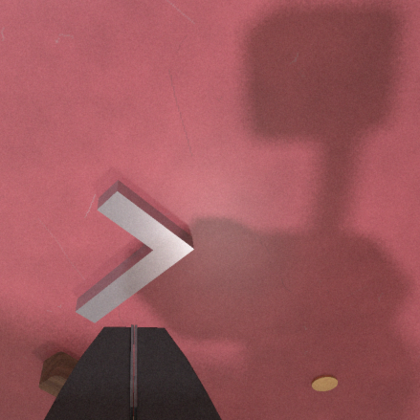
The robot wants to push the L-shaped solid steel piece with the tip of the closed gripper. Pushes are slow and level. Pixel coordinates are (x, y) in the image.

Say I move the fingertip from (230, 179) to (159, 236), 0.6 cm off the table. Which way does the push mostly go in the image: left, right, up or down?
left

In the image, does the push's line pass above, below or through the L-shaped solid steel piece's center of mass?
Through it

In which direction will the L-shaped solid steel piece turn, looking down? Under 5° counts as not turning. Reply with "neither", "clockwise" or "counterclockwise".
neither
